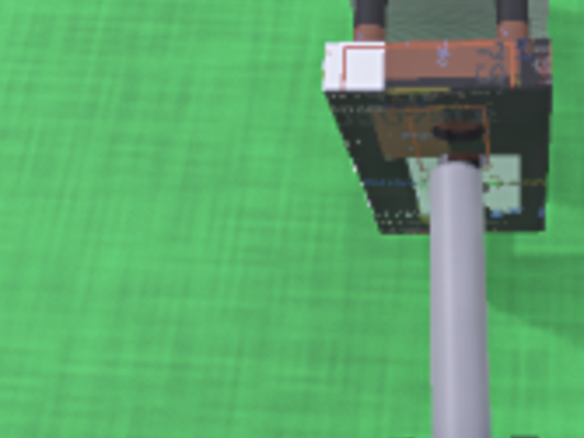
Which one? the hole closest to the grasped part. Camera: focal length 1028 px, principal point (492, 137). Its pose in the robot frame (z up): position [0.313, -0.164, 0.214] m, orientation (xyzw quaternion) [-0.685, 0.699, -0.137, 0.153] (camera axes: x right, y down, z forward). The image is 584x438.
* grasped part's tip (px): (455, 169)
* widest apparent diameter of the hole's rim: 54 px
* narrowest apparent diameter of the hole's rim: 22 px
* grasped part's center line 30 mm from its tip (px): (460, 371)
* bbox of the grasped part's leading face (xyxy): [435, 161, 475, 177]
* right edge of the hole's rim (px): (486, 131)
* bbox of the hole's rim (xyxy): [431, 120, 485, 142]
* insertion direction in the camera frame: [-0.01, -0.92, 0.40]
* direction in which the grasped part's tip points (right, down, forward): [-0.04, -0.90, 0.43]

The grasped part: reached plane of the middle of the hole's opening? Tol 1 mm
no
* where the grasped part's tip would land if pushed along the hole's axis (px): (455, 125)
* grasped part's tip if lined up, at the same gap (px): (458, 175)
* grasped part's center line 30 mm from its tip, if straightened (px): (455, 373)

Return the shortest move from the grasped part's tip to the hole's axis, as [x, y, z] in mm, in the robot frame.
[0.0, -0.3, -2.4]

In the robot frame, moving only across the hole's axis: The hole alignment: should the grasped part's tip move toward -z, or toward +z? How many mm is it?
-z, 2.4 mm

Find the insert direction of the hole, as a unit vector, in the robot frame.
[1.00, 0.00, 0.00]

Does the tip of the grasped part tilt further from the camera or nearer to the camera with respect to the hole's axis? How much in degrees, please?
further, 2°

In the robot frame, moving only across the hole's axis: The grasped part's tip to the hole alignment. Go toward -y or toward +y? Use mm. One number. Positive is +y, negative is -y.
-0.3

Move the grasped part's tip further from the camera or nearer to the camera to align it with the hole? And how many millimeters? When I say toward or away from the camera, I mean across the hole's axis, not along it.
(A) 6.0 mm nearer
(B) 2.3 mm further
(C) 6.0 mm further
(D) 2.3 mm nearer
B

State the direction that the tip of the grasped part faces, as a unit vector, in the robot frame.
[1.00, 0.02, -0.03]

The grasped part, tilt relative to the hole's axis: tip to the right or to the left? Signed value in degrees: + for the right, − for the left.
-1
